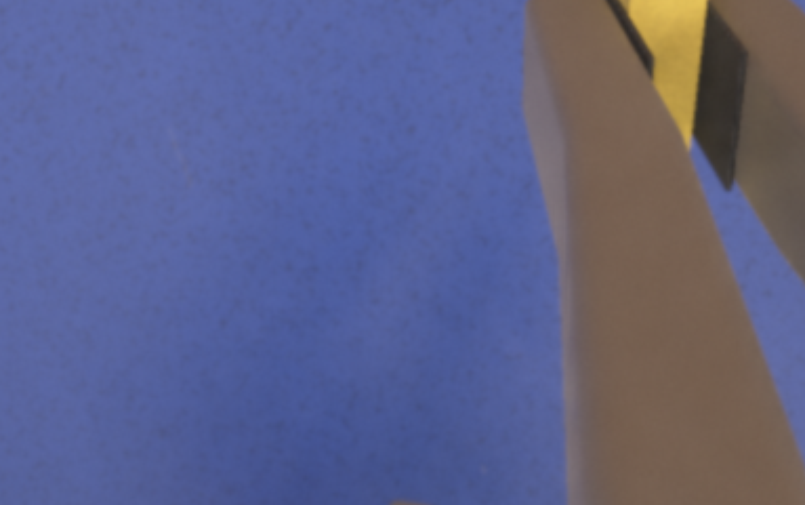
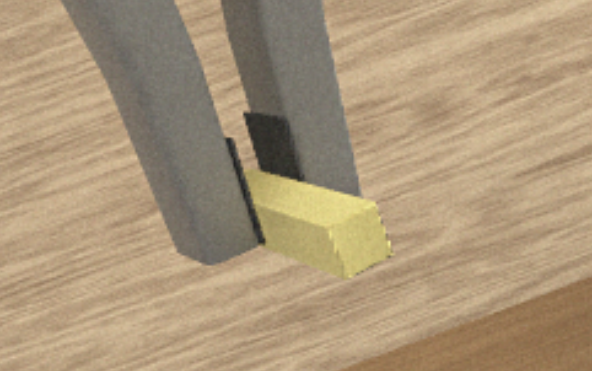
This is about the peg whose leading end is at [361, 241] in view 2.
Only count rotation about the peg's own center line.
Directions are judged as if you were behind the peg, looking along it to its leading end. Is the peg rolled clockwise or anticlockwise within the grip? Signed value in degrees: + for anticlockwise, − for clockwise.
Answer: -5

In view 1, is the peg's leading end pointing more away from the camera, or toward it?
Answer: away
